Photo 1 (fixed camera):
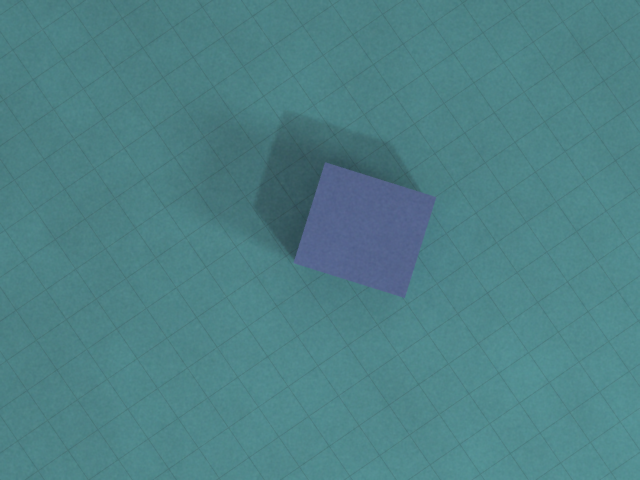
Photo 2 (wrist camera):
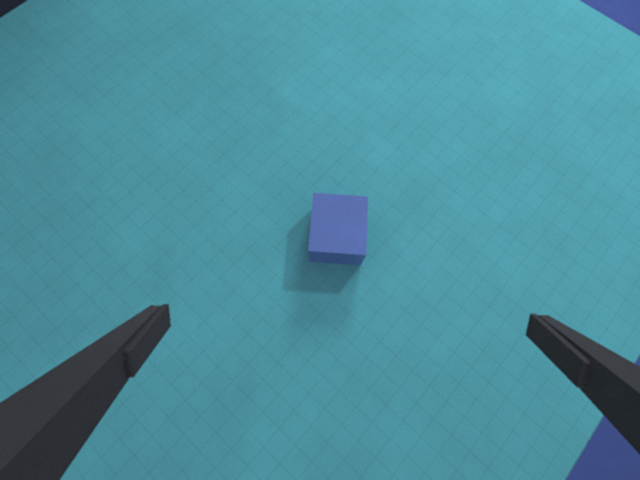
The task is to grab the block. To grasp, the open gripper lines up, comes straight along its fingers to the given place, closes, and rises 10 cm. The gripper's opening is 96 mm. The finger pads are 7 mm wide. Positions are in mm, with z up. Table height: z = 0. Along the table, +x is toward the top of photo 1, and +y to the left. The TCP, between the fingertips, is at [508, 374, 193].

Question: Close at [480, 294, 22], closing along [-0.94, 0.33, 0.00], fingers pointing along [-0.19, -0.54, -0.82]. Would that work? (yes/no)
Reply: yes
